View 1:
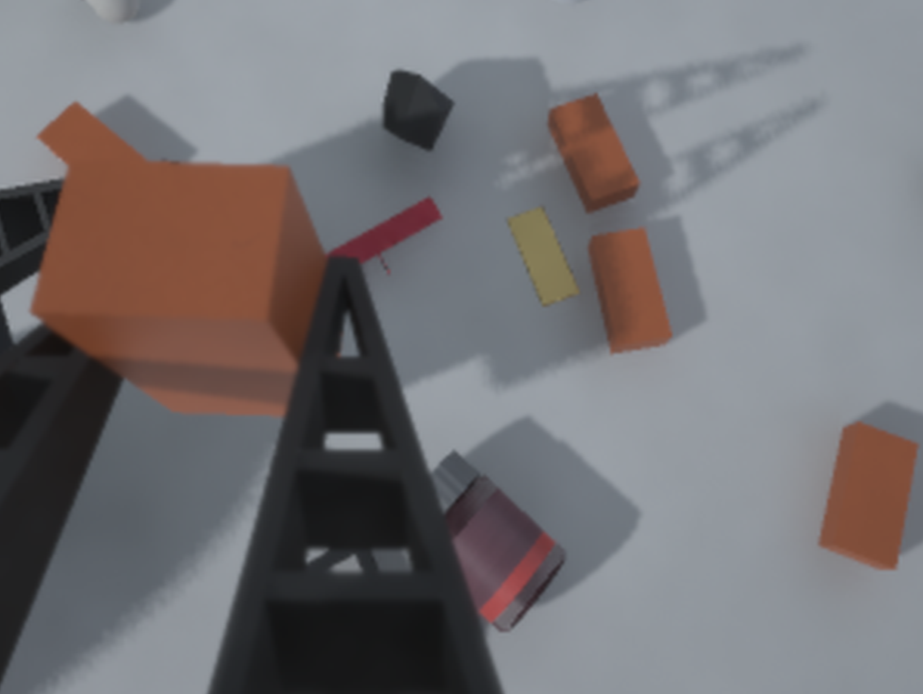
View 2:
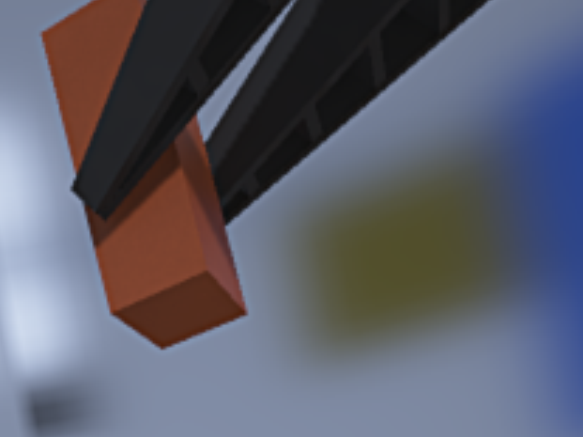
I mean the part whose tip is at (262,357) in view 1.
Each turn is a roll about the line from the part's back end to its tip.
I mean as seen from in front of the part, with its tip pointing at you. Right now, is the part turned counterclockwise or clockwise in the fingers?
counterclockwise
